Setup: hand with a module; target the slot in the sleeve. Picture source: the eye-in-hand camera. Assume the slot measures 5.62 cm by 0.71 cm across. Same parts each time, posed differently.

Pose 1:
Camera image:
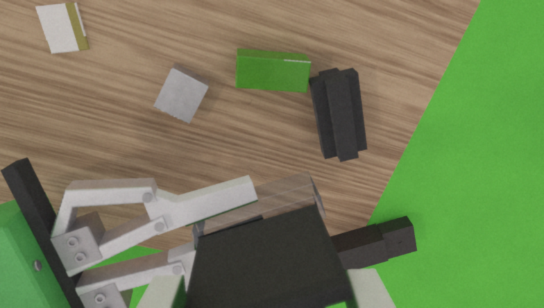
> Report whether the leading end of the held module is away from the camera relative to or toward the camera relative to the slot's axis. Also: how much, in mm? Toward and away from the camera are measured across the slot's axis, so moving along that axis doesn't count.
0 mm
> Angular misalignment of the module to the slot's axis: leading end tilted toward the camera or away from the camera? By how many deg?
0°
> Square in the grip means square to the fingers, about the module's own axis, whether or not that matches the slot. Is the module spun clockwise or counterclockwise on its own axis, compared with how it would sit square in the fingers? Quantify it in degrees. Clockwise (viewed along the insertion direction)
counterclockwise, 14°
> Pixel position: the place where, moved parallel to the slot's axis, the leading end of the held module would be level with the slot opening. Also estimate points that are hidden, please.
(258, 225)

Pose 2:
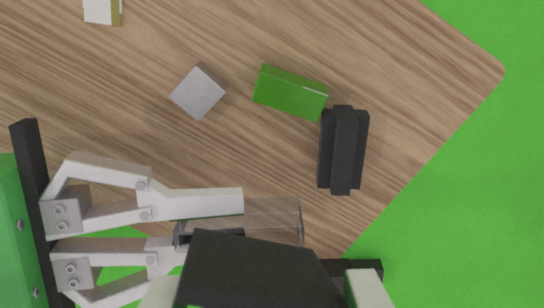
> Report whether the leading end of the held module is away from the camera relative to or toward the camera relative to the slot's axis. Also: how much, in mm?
toward, 1 mm
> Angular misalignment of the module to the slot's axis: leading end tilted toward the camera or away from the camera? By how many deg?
away, 12°
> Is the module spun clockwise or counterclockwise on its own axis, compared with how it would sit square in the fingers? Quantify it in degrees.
clockwise, 15°
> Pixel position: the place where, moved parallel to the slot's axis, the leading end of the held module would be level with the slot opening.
(253, 239)

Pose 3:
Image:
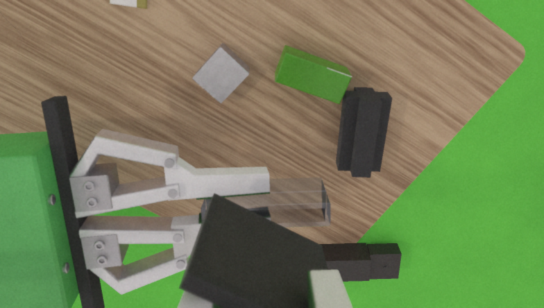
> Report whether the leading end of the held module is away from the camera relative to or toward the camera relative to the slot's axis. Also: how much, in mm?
0 mm
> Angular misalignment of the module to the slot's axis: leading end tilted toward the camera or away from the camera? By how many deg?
0°
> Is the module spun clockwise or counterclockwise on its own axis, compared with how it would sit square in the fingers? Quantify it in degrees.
clockwise, 30°
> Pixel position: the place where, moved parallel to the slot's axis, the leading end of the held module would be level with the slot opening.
(266, 216)

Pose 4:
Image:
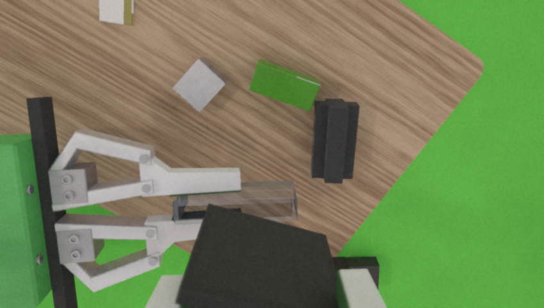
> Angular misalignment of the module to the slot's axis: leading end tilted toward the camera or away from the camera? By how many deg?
toward, 7°
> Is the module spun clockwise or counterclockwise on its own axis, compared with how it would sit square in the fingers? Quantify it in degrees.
clockwise, 18°
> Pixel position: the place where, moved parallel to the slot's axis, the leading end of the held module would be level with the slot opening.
(266, 213)

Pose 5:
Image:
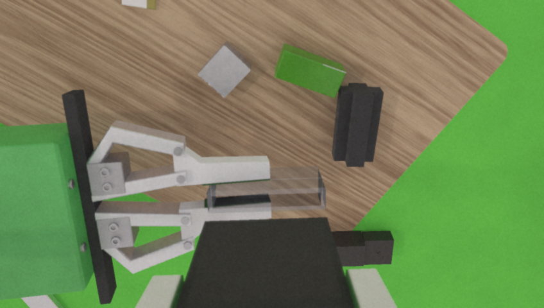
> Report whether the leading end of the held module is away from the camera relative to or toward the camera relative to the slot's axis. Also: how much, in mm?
0 mm
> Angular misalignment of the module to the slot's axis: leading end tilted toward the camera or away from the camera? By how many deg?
0°
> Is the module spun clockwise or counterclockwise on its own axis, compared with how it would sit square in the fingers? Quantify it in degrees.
0°
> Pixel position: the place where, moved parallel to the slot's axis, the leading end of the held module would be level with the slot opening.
(266, 200)
